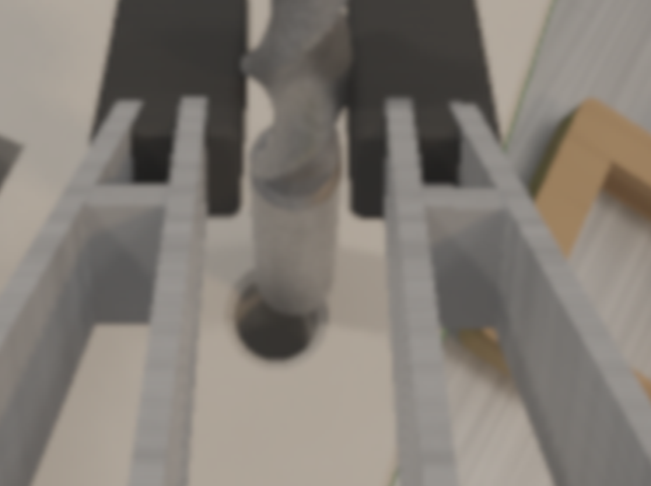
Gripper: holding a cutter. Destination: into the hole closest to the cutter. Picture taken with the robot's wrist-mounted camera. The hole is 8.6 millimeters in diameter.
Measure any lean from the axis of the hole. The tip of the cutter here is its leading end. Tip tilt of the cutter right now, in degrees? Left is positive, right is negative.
-3°

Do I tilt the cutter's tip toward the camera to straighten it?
Yes.

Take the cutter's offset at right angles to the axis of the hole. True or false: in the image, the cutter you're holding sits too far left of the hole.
False

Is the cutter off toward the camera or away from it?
away
